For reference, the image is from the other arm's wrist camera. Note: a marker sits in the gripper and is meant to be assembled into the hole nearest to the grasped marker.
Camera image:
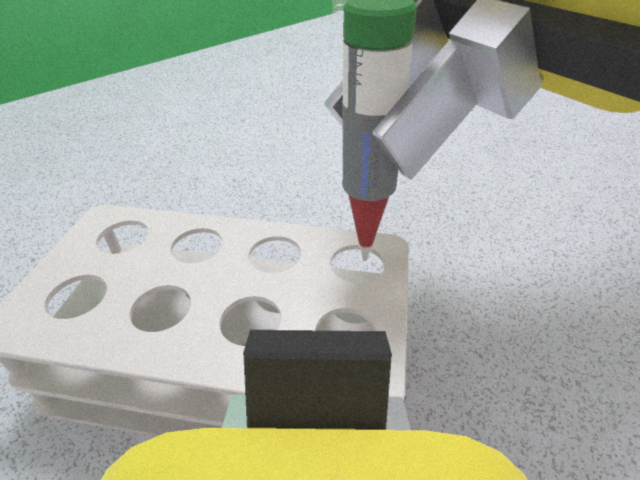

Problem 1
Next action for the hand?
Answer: Move the marker 0.003 m to the left and 0.002 m nearer to the camera. Then push it straight in.
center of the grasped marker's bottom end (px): (364, 259)
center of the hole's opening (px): (357, 263)
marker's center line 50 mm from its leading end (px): (371, 144)
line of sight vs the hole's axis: 45°
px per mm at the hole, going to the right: 2.6
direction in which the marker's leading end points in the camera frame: [0.03, 0.73, 0.68]
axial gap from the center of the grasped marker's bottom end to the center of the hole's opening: 0.000 m
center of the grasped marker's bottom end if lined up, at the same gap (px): (357, 262)
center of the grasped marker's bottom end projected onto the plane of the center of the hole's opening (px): (364, 259)
